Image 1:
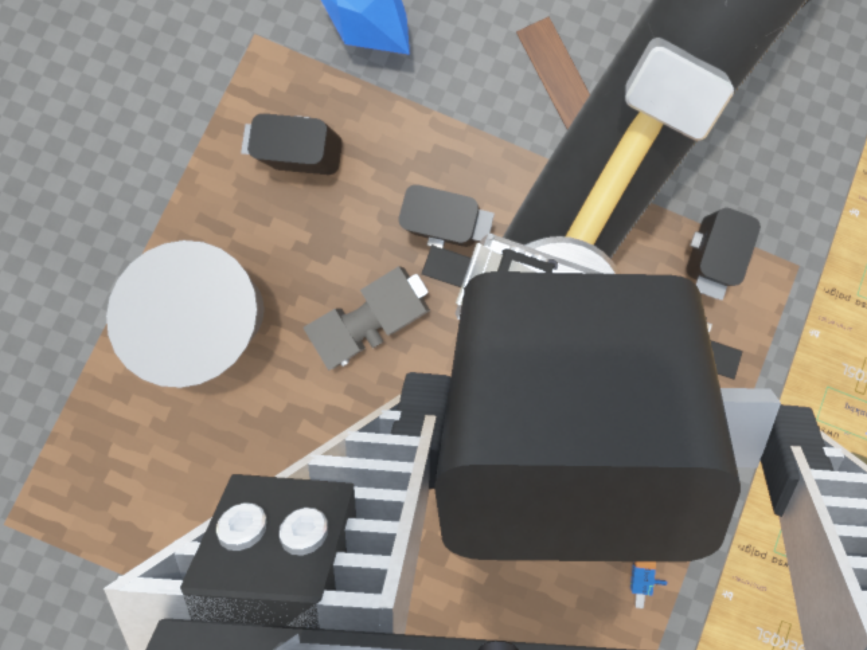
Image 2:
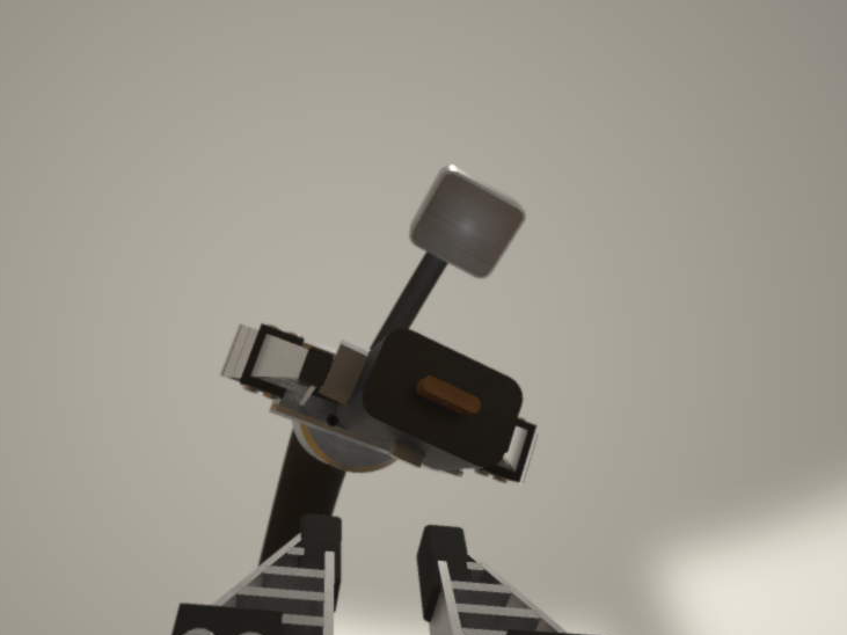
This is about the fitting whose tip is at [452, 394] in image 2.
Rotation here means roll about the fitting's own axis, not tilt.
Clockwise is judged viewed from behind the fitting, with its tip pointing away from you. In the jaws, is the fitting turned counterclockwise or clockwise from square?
counterclockwise
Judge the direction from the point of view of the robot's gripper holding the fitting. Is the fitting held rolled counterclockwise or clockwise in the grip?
counterclockwise
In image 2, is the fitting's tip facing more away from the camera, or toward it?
toward
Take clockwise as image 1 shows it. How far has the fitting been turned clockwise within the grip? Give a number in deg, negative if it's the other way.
-5
